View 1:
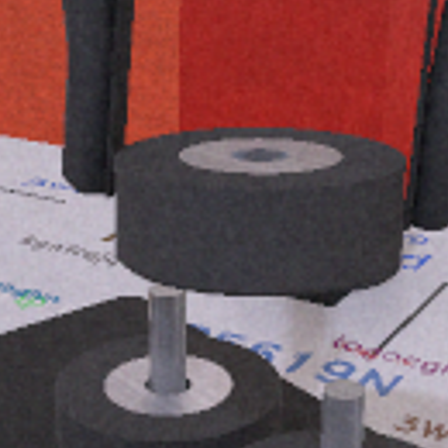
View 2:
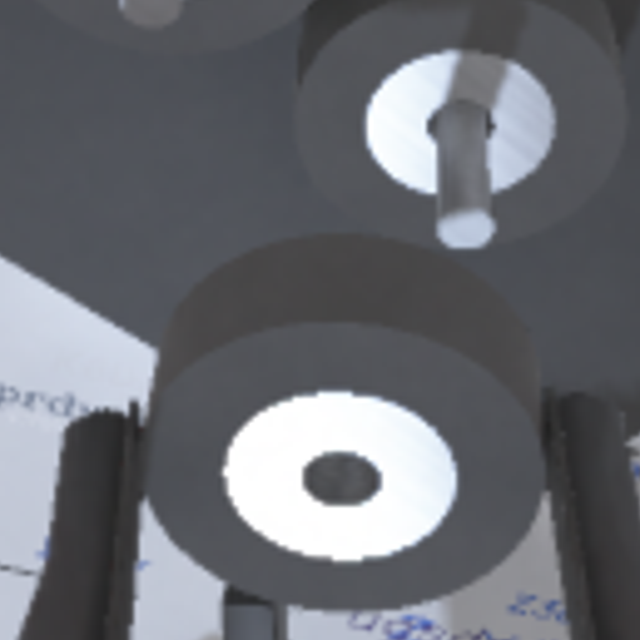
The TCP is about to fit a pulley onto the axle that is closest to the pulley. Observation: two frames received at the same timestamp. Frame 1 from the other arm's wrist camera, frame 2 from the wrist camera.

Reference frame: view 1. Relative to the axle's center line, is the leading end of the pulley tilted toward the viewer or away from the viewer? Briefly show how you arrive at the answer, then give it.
If it were straight, the pulley would be seen about 67° from end-on
It's seen about 74° from end-on
Its back end leans 74 - 67 = 7° away from the viewer, so its leading end points toward the viewer
Answer: toward
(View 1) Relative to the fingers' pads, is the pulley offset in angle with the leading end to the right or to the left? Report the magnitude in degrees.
right, 4 deg
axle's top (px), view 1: [344, 389]
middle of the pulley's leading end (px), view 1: [259, 254]
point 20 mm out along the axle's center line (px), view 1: [351, 254]
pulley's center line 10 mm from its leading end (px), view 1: [259, 179]
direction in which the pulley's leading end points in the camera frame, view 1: [-0.04, 0.91, 0.40]
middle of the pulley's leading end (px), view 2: [347, 383]
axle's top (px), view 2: [465, 228]
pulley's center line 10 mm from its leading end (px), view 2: [342, 455]
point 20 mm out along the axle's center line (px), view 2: [472, 369]
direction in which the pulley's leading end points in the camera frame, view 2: [0.04, -0.68, 0.73]
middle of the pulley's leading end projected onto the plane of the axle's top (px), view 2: [351, 242]
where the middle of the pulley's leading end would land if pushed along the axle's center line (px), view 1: [256, 389]
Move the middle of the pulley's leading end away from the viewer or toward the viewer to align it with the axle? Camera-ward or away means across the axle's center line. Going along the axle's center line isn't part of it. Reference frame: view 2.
toward
